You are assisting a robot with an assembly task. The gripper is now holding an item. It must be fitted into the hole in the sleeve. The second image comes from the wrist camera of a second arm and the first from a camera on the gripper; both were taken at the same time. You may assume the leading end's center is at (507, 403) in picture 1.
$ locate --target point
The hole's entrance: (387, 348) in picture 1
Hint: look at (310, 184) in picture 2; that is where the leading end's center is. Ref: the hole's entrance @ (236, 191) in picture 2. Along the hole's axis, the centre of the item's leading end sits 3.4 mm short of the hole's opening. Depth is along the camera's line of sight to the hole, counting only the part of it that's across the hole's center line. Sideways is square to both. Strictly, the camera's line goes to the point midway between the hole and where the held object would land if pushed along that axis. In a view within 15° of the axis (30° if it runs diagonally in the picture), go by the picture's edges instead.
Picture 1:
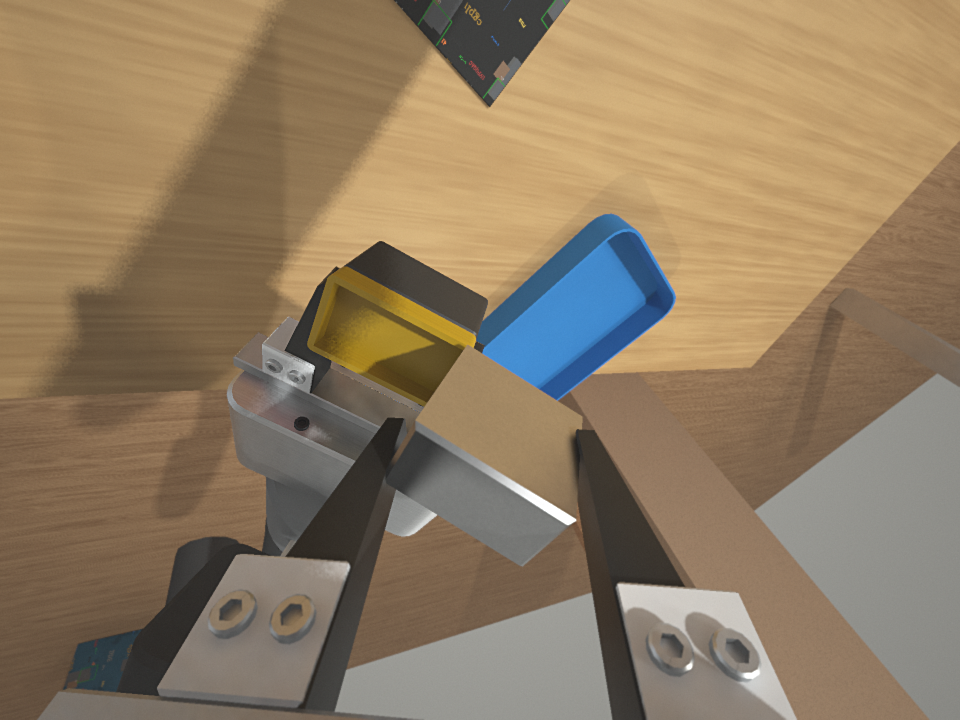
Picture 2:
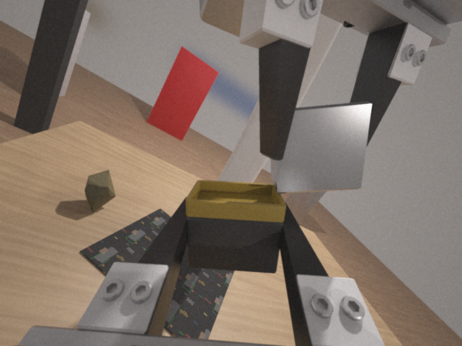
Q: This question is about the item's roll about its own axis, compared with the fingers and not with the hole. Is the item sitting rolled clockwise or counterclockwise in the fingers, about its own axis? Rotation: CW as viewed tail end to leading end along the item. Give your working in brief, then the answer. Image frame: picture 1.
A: Across its leading end, its midline runs from (456, 370) to (558, 435)
Square in the fingers, that would run from (450, 392) to (569, 413)
So it's rolled about 27° clockwise
Answer: clockwise

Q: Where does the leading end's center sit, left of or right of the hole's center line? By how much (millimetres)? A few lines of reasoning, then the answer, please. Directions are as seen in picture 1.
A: Leading end at (507, 403), hole at (387, 348)
Gap along the axis ≈ 3.4 mm
Pushed straight in, it lands at (508, 395)
Its miss has a component of 130.3 px right
Scale that way ≈ 3.89 px/mm
Offset = 130.3 / 3.89 = 33.5 mm
Answer: 33.5 mm right
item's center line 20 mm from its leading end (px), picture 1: (488, 454)
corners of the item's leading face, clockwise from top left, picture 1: (470, 347), (577, 414), (541, 453), (443, 391)
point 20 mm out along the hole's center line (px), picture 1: (354, 394)
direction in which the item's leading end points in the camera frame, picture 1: [0.26, -0.45, 0.86]
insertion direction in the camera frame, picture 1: [0.15, -0.51, 0.85]
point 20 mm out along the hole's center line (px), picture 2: (238, 145)
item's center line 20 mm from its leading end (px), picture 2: (312, 139)
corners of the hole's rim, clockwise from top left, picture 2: (200, 181), (272, 185), (281, 204), (190, 199)
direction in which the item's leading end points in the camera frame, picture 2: [0.09, 0.95, 0.30]
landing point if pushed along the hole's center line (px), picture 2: (309, 191)

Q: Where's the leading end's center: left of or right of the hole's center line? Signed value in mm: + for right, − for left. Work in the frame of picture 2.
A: +31.5

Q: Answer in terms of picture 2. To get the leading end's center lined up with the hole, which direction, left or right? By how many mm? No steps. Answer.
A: 31.5 mm left
